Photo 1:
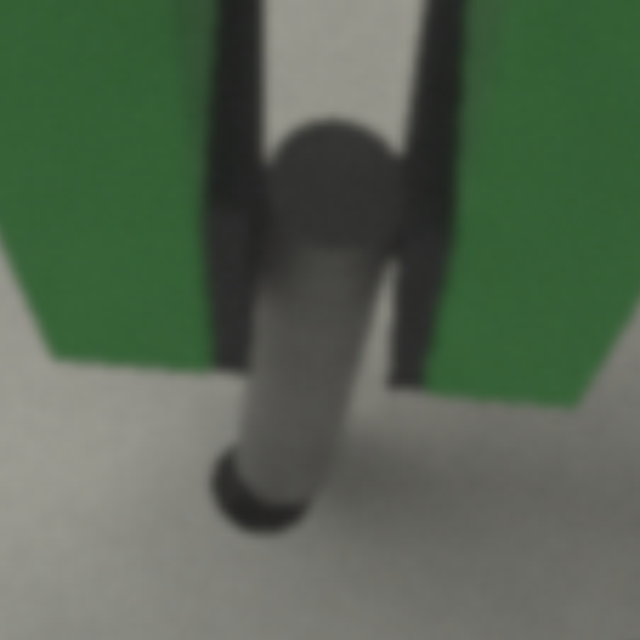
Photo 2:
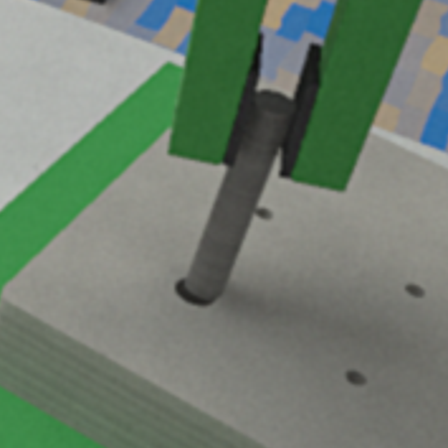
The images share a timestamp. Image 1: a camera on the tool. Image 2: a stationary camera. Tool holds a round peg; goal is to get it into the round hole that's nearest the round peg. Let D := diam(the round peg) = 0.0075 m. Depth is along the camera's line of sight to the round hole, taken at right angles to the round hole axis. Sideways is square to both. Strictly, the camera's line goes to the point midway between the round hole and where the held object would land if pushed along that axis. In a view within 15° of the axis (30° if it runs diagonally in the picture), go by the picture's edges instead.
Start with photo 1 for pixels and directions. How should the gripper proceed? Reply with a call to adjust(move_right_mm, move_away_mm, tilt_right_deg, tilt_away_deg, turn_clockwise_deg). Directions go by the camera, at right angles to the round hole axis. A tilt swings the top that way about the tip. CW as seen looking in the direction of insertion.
adjust(-1.2, -2.4, 0, 0, 0)
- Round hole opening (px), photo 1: (262, 485)
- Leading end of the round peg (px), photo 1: (284, 458)
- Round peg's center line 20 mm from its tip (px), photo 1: (305, 353)
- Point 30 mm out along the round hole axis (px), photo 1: (290, 320)
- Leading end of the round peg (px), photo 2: (204, 285)
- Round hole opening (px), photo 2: (195, 291)
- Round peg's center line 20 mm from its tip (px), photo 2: (236, 201)
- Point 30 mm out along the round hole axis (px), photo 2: (244, 162)
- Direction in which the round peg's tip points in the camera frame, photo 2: [-0.16, 0.76, 0.63]
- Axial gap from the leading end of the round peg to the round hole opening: 0 mm
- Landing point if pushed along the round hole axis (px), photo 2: (204, 286)
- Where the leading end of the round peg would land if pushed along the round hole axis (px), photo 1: (284, 458)
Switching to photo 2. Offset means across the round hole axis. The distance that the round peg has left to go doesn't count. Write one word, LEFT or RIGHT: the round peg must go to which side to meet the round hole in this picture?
LEFT
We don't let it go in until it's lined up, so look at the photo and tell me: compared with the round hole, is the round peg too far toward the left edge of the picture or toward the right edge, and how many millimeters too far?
Toward the right edge, 1 mm
